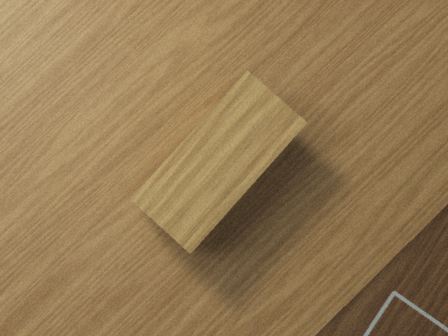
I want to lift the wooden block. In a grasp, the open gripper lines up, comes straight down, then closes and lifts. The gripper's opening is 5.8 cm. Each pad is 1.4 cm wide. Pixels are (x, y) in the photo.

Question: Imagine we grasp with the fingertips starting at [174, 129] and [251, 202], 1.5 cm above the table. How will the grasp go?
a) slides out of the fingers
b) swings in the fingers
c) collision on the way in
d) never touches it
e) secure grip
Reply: e
